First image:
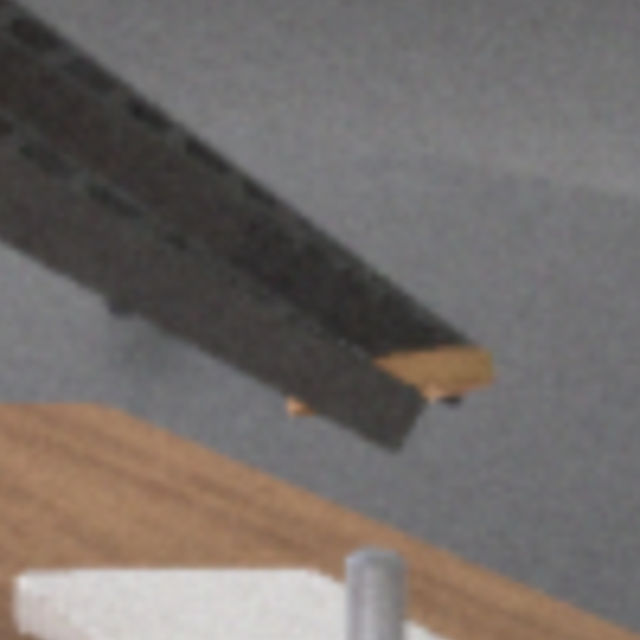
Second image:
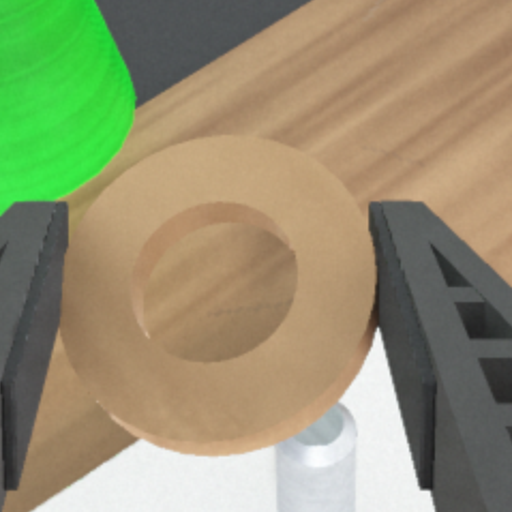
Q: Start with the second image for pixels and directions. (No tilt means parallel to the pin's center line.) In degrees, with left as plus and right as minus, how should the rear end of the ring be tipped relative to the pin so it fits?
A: -10°
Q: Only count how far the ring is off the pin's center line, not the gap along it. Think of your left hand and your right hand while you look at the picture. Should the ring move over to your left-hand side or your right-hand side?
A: It should move over to the right-hand side.
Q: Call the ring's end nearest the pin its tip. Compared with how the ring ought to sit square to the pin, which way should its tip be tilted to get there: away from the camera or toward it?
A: Toward it
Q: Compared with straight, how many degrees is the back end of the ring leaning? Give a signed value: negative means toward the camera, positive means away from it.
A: -16°
